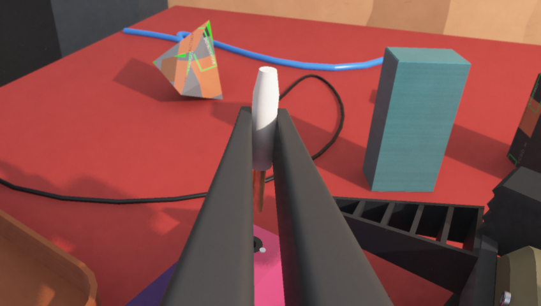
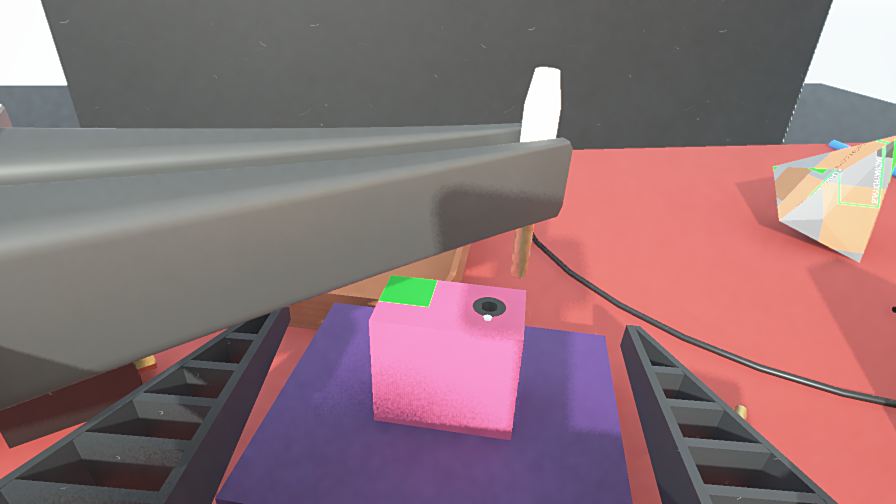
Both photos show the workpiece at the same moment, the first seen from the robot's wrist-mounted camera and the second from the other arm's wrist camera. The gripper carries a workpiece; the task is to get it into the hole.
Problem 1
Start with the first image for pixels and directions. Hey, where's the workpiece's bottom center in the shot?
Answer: (256, 210)

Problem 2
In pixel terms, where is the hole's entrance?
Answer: (249, 244)

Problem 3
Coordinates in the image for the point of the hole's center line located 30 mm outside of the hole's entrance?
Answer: (252, 167)

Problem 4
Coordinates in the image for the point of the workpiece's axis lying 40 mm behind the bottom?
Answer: (265, 98)

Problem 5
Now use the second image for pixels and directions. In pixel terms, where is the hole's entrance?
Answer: (489, 306)

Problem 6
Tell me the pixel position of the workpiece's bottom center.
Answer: (518, 275)

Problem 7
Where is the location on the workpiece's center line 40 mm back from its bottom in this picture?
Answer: (541, 112)

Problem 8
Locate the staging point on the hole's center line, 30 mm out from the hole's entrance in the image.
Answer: (498, 196)

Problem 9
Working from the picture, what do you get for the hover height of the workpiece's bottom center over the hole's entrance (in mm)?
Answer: 8.9 mm

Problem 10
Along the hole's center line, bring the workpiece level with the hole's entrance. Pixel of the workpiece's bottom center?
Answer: (514, 305)

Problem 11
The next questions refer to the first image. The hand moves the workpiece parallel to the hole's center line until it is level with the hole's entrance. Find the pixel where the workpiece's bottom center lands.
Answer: (255, 231)

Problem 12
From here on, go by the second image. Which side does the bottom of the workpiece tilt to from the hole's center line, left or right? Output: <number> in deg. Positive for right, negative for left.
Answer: -1

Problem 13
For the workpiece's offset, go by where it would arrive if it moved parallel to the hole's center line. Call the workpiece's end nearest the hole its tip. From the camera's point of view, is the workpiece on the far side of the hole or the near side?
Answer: The far side

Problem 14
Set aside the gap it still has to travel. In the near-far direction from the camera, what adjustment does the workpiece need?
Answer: Move it nearer the camera.

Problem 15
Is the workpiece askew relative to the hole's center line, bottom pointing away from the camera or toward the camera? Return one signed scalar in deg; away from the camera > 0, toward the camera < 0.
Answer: 1

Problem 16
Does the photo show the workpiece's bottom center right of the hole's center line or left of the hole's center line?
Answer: right

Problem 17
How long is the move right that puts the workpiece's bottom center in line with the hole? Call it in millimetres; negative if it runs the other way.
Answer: -6.3

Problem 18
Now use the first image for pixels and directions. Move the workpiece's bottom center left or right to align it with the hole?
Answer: left

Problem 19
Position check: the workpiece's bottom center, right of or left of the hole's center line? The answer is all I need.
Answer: right
